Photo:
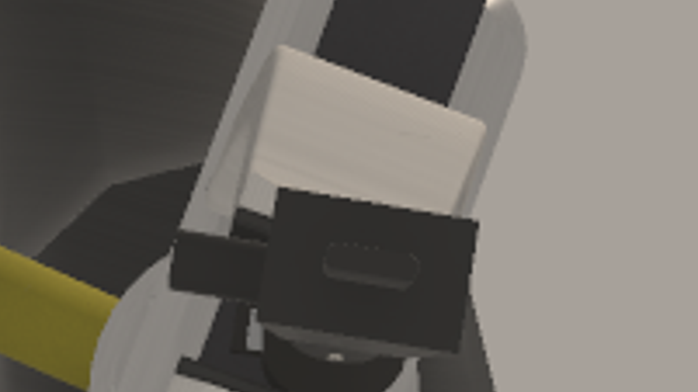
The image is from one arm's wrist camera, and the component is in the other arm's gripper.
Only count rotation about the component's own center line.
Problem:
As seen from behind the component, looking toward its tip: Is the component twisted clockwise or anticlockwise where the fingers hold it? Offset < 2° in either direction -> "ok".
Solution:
Clockwise

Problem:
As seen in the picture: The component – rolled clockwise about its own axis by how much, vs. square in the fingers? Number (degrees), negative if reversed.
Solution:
-11

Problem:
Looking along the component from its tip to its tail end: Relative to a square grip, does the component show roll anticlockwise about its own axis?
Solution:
Yes

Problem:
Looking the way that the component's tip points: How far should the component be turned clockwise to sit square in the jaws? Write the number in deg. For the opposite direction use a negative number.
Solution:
-11
